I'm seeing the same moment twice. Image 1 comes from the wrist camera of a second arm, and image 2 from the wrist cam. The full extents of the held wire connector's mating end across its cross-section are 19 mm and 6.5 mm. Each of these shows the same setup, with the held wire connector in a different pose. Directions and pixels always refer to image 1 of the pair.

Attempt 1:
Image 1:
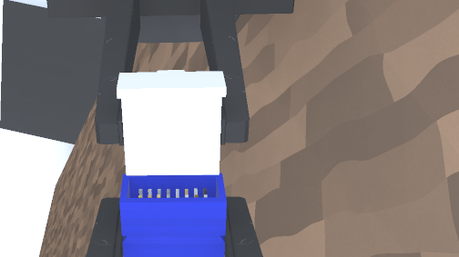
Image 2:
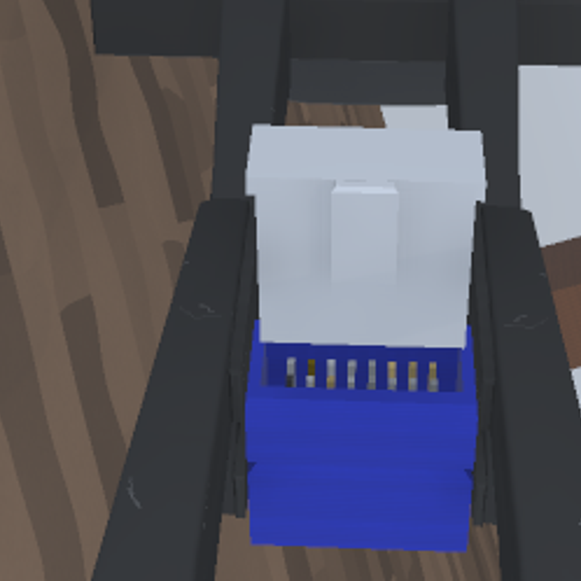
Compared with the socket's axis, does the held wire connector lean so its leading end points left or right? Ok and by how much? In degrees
0°
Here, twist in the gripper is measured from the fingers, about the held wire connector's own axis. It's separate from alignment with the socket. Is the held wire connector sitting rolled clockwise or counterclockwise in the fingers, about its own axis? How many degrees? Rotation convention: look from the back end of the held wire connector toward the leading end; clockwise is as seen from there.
0°
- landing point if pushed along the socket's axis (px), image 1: [172, 187]
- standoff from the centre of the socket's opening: 0.55 cm

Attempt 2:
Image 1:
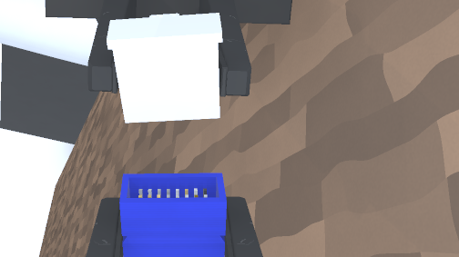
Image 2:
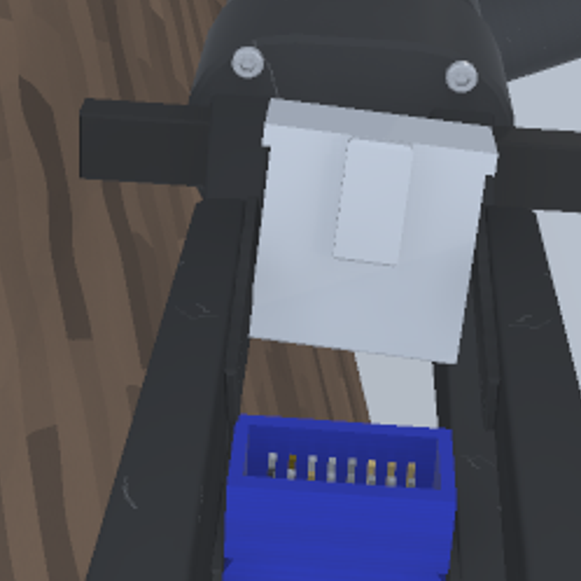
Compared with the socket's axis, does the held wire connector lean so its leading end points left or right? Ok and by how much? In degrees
right, 4°
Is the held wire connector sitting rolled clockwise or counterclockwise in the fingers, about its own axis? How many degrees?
0°
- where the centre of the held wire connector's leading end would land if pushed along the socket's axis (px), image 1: [173, 178]
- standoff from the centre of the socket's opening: 1.72 cm

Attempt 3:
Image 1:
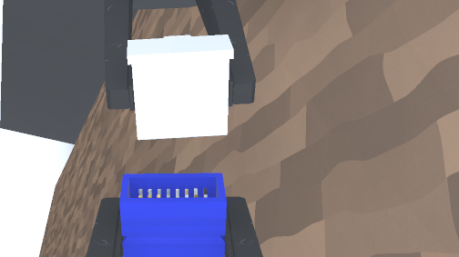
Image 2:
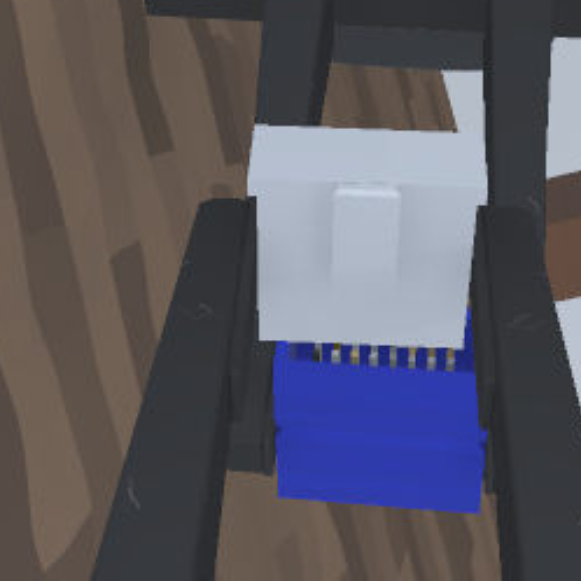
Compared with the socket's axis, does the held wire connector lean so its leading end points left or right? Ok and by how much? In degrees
right, 1°
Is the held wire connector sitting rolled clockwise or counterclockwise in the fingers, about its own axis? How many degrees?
0°
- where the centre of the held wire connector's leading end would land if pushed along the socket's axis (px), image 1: [181, 169]
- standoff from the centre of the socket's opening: 1.06 cm
